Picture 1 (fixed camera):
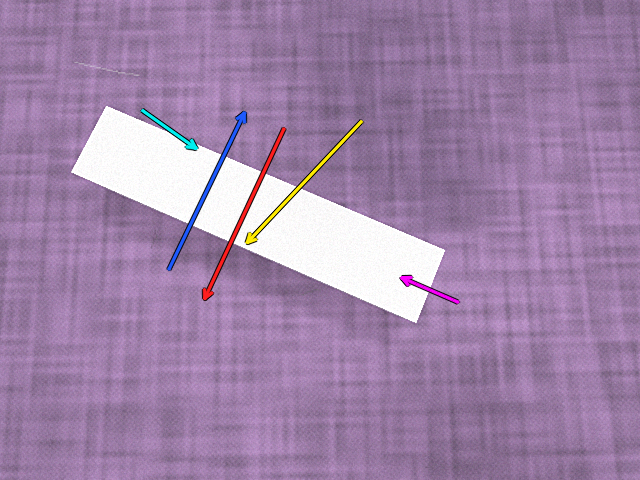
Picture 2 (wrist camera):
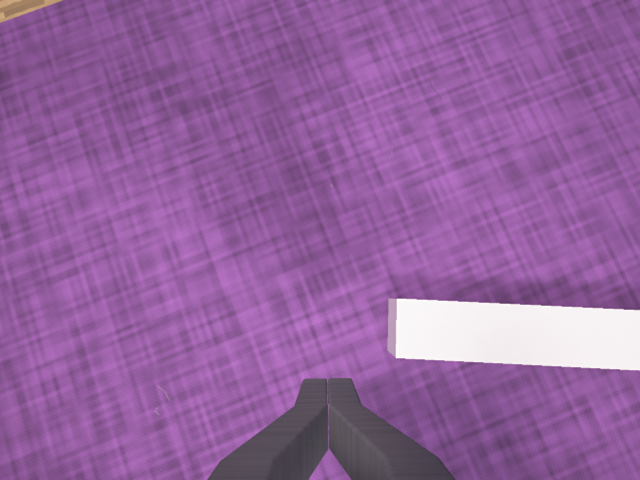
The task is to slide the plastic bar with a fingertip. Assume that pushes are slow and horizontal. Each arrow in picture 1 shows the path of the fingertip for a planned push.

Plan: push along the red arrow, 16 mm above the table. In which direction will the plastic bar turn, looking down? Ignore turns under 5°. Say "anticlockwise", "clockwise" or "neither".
anticlockwise
